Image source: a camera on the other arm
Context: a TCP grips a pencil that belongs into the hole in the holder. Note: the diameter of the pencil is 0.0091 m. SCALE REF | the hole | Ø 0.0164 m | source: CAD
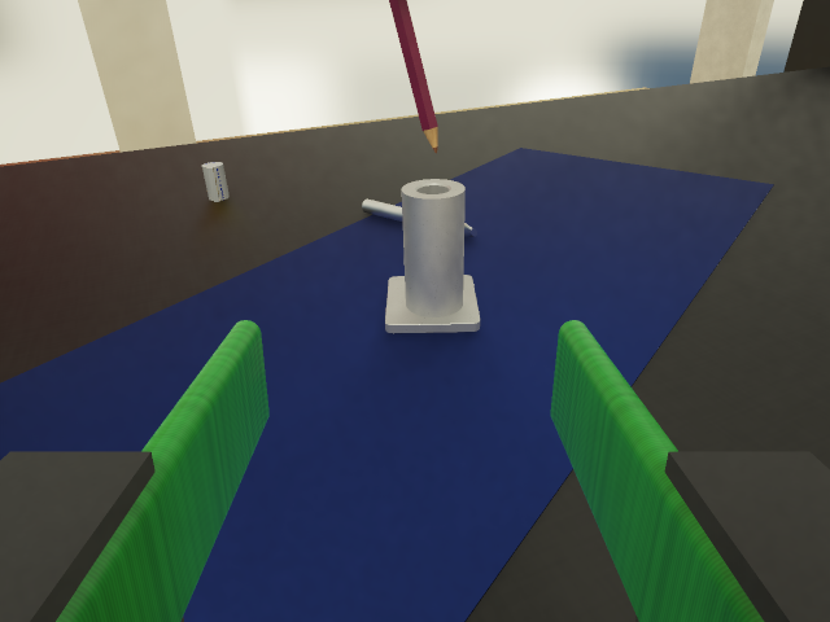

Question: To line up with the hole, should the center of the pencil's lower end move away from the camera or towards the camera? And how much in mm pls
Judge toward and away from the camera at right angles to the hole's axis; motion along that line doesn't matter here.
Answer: Towards, 11 mm

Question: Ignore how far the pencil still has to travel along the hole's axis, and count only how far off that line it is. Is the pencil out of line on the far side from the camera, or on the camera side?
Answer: On the far side from the camera, 11 mm.

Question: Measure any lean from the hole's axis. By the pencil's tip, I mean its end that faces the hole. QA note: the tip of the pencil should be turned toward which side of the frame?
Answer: Left

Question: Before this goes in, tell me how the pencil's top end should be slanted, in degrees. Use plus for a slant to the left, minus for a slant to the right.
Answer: -14°

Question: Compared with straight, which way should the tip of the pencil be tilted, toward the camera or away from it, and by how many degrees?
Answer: Away from the camera, 6°

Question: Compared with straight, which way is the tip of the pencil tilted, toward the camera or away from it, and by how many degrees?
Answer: Toward the camera, 6°
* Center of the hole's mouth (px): (433, 188)
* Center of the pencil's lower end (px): (436, 153)
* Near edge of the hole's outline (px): (433, 193)
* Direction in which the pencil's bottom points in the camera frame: [0.27, 0.88, 0.39]
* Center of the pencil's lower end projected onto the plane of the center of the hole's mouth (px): (436, 181)
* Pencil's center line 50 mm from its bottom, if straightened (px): (435, 44)
